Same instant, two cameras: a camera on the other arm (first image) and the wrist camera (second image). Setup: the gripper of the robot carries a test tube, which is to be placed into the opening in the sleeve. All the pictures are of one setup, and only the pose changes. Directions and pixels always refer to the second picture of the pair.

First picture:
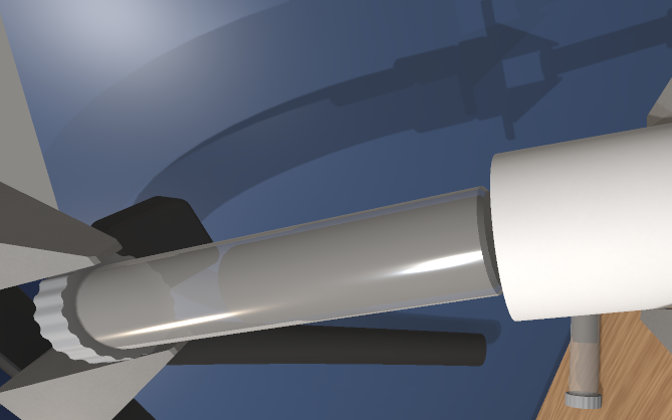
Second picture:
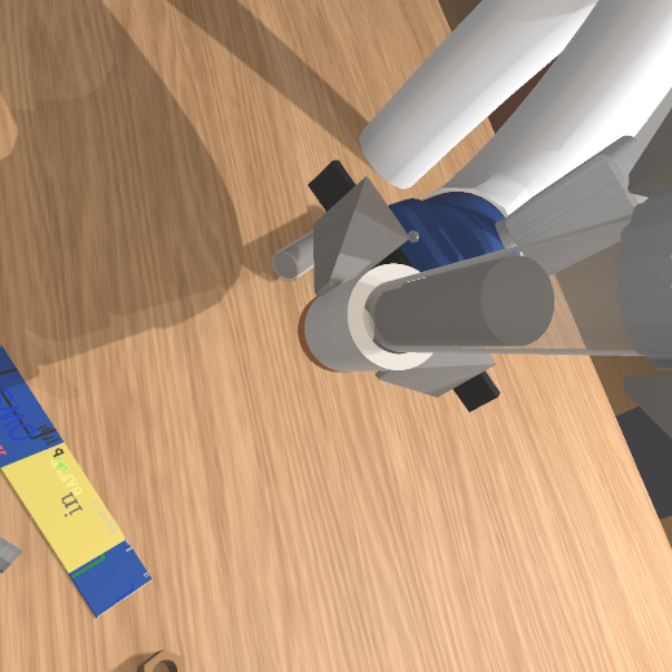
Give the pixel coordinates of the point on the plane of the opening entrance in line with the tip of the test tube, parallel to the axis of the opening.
(397, 316)

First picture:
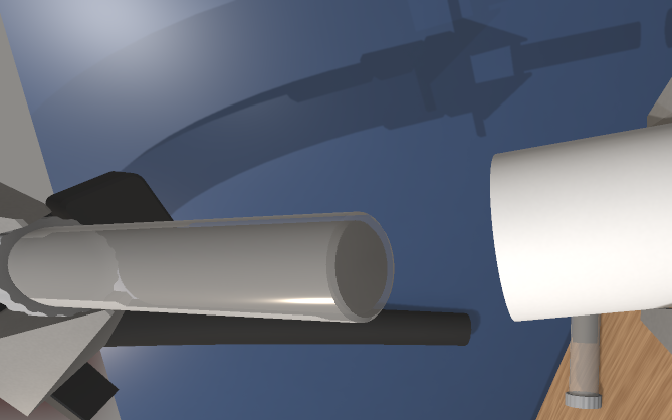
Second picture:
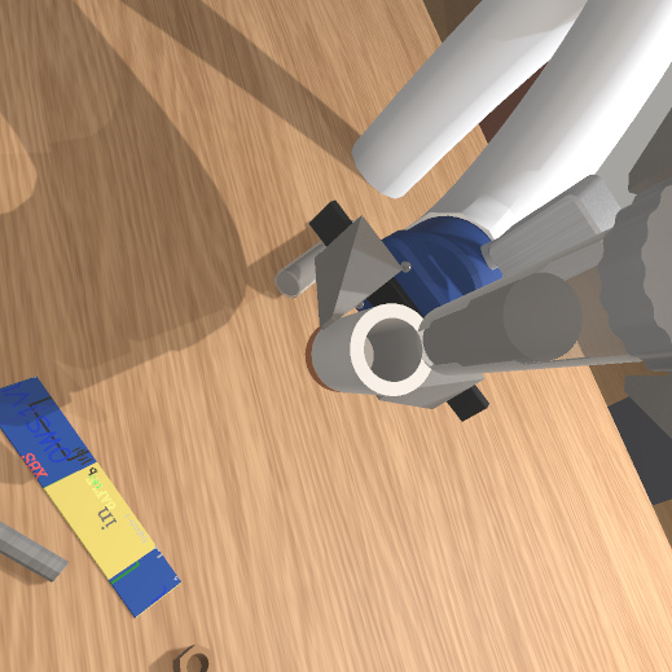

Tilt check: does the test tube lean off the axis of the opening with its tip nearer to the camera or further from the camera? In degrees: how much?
Further, 10 degrees

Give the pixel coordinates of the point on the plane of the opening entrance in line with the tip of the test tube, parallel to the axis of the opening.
(411, 345)
